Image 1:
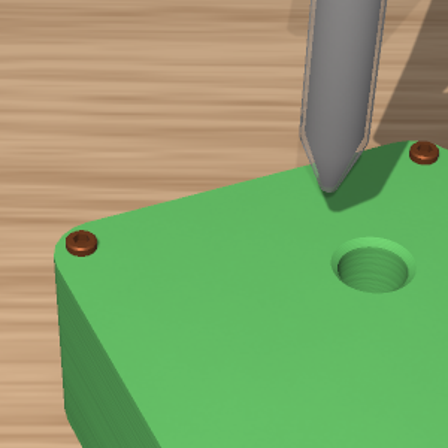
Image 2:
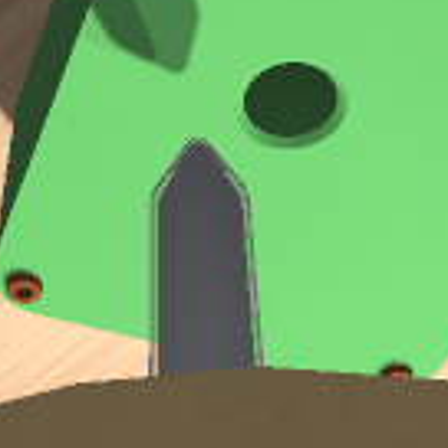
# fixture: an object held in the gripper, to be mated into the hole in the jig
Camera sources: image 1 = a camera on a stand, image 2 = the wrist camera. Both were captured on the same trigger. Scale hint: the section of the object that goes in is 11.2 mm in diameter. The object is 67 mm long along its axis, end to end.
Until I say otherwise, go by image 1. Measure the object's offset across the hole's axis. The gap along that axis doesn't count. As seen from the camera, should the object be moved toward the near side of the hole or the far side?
near

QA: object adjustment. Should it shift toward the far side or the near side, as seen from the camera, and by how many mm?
Near side, 7.9 mm

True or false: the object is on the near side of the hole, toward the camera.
False

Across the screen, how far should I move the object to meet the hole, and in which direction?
8.8 mm to the right

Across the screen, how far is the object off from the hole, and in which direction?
8.8 mm to the left

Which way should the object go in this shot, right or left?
It should go right.
